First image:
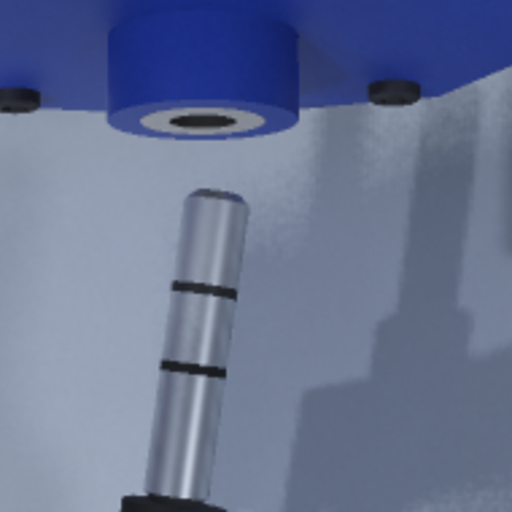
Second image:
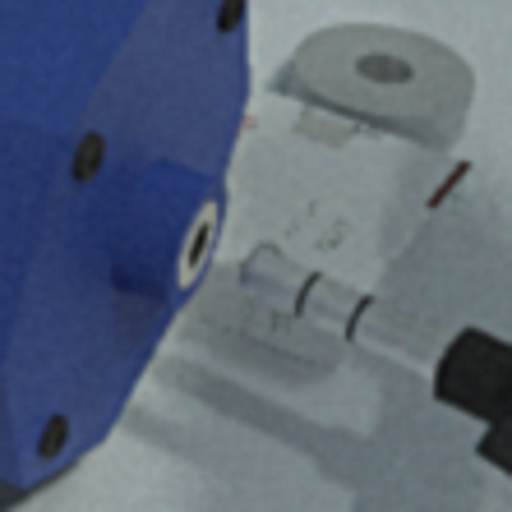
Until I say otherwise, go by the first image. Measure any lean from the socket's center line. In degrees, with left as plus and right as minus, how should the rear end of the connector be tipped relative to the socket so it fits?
-8°
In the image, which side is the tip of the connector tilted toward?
Right
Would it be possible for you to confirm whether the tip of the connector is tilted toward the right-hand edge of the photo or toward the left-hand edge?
It is tilted toward the right-hand edge.
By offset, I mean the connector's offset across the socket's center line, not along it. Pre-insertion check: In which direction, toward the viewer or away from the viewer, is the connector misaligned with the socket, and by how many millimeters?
Away from the viewer, 1.5 mm
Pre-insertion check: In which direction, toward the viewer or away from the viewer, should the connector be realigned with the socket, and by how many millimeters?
Toward the viewer, 1.5 mm
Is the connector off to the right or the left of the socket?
It's off to the right.
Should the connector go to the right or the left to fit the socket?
It should go to the left.
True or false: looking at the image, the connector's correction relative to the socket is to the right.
False
